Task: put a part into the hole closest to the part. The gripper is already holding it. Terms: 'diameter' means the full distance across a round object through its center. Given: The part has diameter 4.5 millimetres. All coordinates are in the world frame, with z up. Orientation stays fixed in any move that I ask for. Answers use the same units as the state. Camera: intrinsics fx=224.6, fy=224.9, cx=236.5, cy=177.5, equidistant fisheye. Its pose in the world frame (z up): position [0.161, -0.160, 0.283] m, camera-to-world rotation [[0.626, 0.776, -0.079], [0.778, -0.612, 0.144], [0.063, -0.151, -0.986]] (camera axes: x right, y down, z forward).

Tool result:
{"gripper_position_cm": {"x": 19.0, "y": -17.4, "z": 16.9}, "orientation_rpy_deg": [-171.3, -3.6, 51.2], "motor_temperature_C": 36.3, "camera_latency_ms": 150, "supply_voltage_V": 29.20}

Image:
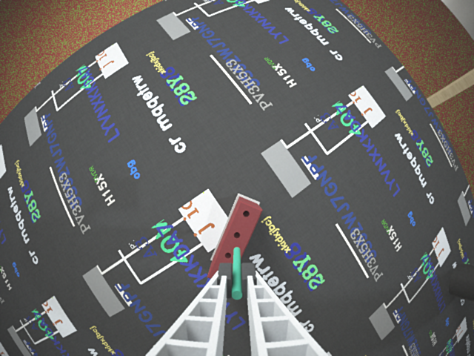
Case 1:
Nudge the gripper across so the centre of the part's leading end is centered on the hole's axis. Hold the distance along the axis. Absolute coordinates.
{"x": 19.0, "y": -17.4, "z": 16.9}
